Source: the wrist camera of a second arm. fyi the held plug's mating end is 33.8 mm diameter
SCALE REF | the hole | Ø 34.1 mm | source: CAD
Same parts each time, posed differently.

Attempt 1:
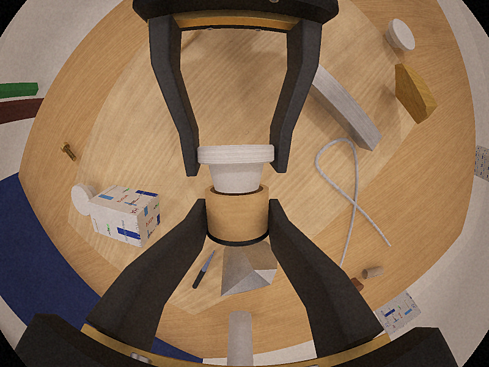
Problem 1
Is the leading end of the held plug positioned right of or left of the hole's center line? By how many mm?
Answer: 0.0 mm
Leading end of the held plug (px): [236, 187]

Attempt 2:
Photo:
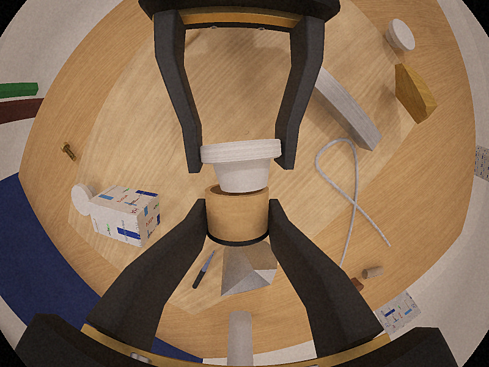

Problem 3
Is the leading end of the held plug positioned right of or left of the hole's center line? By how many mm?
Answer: Right, 4.6 mm
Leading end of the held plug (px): [243, 186]

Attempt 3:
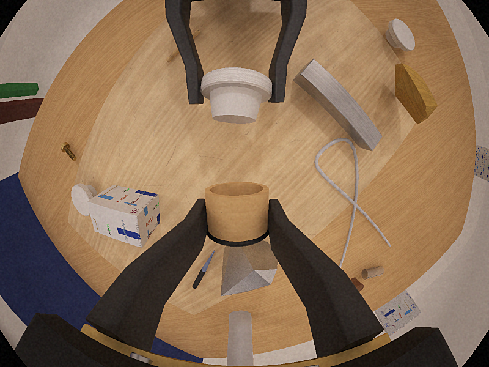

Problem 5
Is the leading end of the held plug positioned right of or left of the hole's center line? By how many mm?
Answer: Left, 0.7 mm
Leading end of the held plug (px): [234, 119]

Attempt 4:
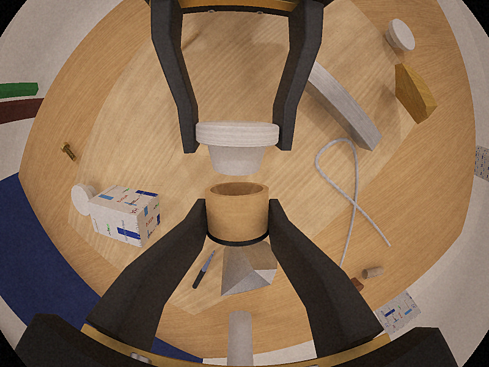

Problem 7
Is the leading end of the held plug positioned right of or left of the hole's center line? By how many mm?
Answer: 0.0 mm
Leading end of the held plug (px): [236, 167]

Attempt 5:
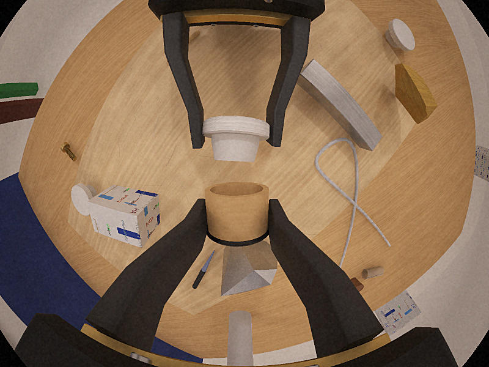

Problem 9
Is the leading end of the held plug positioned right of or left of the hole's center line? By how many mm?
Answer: Left, 1.1 mm
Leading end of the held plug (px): [234, 160]

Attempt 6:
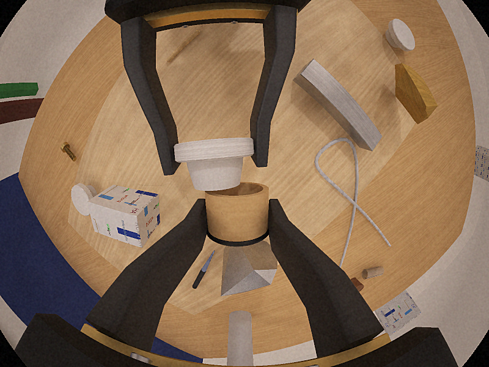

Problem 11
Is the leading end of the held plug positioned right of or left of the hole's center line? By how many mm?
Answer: Left, 12.3 mm
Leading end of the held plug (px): [217, 184]
